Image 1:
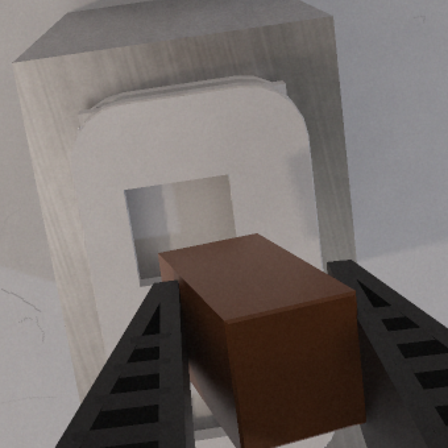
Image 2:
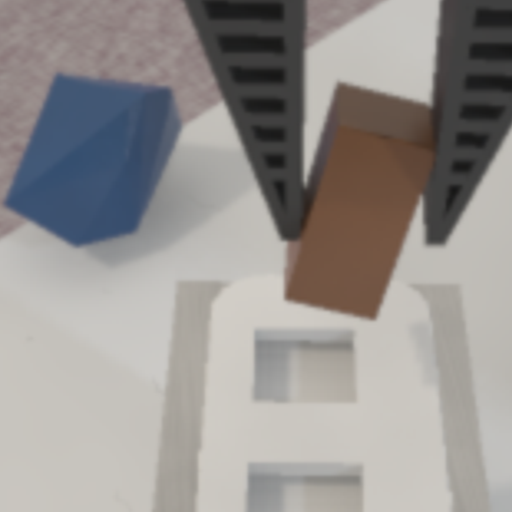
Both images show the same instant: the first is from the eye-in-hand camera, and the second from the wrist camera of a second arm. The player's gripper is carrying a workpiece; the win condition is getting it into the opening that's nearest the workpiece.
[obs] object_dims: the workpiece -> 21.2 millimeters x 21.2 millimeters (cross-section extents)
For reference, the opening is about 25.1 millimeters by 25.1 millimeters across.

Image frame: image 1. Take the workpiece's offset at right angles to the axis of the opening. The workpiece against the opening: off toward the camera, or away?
away

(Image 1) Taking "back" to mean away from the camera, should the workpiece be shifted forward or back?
forward

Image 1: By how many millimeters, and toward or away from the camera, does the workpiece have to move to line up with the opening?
2.7 mm toward the camera.

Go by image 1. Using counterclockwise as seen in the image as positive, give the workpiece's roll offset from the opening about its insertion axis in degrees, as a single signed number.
-2

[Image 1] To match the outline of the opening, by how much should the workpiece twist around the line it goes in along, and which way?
Anticlockwise, 2°.

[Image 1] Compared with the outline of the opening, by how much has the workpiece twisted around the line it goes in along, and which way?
Clockwise, 2°.

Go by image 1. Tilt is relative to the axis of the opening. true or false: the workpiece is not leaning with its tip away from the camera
false

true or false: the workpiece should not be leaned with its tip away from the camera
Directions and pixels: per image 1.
true

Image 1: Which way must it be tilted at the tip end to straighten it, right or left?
right

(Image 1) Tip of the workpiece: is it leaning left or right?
Left.

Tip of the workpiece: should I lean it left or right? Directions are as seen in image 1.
Right.

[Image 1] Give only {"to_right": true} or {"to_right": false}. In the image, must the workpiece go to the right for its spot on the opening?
{"to_right": false}
